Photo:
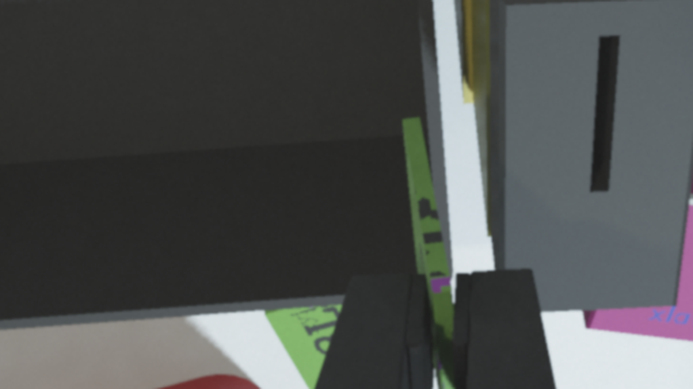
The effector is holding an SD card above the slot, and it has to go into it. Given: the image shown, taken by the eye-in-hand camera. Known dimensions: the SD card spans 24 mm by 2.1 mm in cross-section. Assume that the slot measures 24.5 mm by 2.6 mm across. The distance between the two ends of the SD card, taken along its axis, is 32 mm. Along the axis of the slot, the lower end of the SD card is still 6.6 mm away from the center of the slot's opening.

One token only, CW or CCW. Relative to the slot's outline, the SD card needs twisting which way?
CW
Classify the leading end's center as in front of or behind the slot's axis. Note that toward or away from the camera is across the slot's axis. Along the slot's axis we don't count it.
behind
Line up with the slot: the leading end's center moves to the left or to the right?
right
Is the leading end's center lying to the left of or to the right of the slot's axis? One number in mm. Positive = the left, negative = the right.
25
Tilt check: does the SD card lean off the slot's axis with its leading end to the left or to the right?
left
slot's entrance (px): [604, 117]
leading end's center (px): [418, 194]
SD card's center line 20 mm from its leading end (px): [436, 297]
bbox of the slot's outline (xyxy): [589, 35, 620, 192]
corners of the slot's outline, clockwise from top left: [599, 36], [620, 35], [609, 191], [589, 192]
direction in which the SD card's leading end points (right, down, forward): [-0.14, -0.67, 0.73]
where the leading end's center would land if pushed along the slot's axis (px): [416, 163]
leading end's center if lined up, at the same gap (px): [611, 147]
